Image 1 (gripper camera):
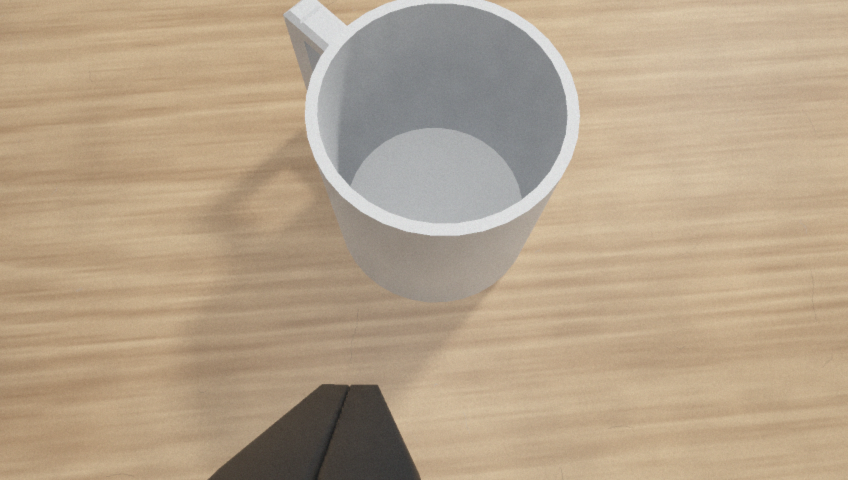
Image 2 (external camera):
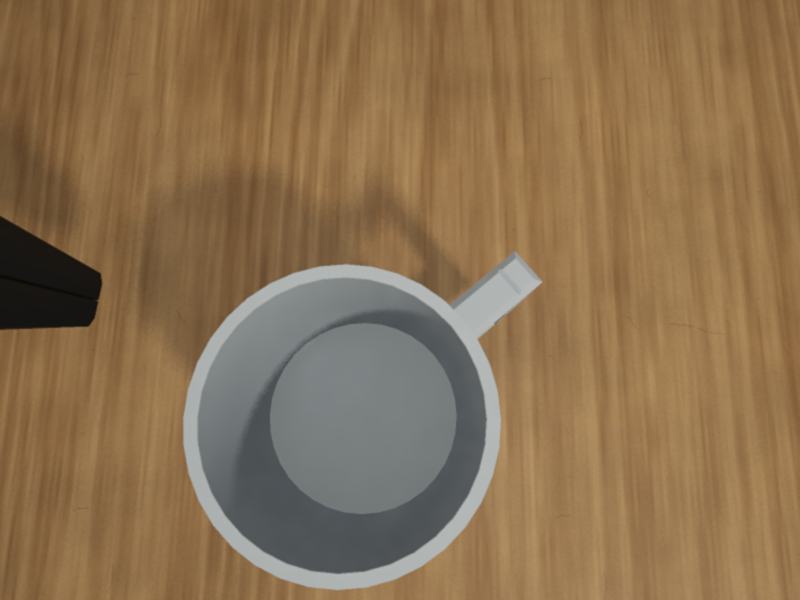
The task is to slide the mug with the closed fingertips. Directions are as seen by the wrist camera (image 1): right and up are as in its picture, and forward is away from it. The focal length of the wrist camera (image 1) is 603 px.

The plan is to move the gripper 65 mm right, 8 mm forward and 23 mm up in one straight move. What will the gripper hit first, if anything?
Nothing
